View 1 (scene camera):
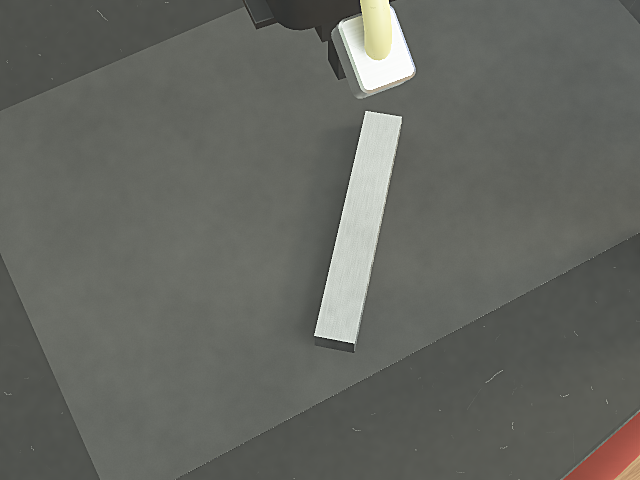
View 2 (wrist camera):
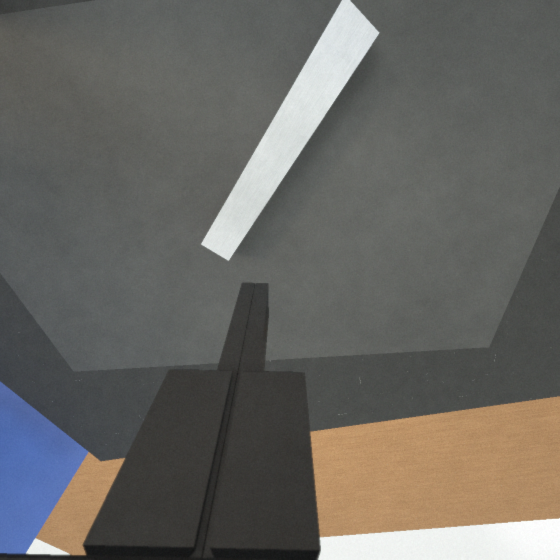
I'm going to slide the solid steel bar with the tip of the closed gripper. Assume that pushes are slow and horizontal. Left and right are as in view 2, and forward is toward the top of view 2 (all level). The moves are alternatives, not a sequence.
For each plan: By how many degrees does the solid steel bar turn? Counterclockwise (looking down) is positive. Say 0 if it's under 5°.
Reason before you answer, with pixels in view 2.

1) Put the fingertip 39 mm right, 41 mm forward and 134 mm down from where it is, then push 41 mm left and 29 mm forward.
Center of mass: [273, 157]
Path: [317, 163] to [265, 120]
Looking along the push, its line passes 17 mm right of the center of mass.
Pushing on the right turns it counterclockwise.
Answer: 24

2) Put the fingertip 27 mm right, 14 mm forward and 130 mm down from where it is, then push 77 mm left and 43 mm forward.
Center of mass: [273, 157]
Path: [302, 197] to [203, 139]
Looking along the push, its line passes 15 mm left of the center of mass.
Pushing on the left turns it clockwise.
Answer: -39

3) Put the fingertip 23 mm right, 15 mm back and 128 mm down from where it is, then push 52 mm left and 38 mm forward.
Center of mass: [273, 157]
Path: [296, 232] to [234, 188]
Looking along the push, its line passes 37 mm left of the center of mass.
Pushing on the left turns it clockwise.
Answer: -20

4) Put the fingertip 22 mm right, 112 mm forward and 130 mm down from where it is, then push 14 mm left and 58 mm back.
Center of mass: [273, 157]
Path: [301, 40] to [279, 143]
Looking along the push, its line passes 2 mm left of the center of mass.
The fingertip meets that side 69° from head-on, so it slides along it, and the force ends up left of the center of mass.
That turns it clockwise.
Answer: -13

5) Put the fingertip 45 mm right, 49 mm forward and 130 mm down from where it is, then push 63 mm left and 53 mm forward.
Center of mass: [273, 157]
Path: [327, 151] to [240, 62]
Looking along the push, its line passes 30 mm right of the center of mass.
Pushing on the right turns it counterclockwise.
Answer: 39
